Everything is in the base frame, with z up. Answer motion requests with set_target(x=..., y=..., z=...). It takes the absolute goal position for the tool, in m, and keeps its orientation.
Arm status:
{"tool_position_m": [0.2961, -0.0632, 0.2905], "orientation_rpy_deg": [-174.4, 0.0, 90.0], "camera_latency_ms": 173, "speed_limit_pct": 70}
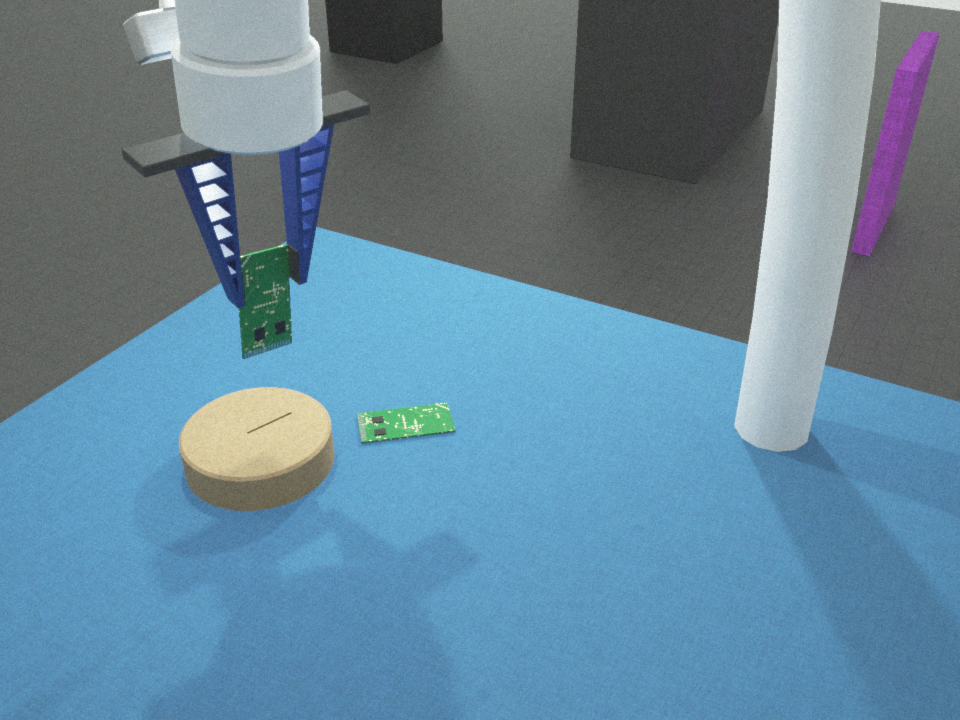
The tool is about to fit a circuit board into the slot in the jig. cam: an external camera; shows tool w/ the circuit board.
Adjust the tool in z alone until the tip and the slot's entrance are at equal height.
set_target(x=0.2961, y=-0.0632, z=0.2195)

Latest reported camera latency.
173 ms

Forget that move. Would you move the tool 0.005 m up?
set_target(x=0.2961, y=-0.0632, z=0.2955)
